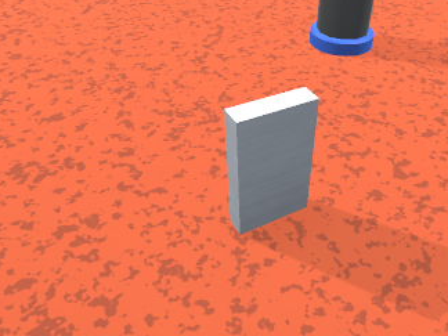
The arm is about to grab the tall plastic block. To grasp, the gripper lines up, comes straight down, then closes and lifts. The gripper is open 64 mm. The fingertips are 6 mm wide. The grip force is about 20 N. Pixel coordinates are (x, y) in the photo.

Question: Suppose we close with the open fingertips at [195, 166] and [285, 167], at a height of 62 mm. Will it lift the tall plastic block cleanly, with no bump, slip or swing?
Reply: No
